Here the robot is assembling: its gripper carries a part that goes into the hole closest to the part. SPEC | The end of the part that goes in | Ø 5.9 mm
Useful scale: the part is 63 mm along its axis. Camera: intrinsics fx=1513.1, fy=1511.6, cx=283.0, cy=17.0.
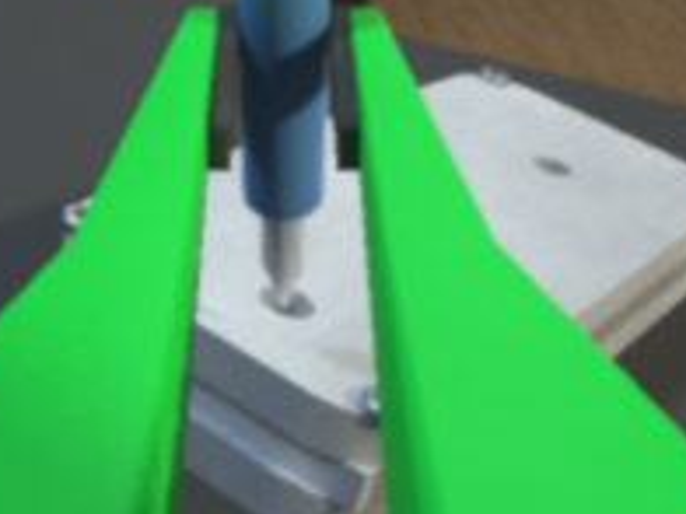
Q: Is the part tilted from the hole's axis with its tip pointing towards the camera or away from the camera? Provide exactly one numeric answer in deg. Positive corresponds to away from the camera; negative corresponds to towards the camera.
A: 21.9

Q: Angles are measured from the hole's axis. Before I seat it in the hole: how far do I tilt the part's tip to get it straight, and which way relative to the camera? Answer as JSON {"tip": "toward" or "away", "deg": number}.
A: {"tip": "toward", "deg": 21.9}

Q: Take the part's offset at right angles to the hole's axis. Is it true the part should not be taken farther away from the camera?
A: No

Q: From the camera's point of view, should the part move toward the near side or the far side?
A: Toward the far side.

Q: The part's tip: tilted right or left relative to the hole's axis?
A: right

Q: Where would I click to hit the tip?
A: [283, 305]

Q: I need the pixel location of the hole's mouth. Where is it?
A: [286, 301]

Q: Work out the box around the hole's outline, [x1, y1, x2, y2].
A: [258, 285, 315, 318]

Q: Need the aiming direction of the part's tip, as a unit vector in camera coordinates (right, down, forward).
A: [0.00, 0.79, 0.61]

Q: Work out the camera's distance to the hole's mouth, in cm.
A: 22.1 cm

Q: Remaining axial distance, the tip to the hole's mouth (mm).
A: 6 mm

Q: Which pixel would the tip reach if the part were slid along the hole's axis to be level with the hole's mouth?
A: [270, 345]

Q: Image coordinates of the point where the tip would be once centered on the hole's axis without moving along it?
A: [299, 263]
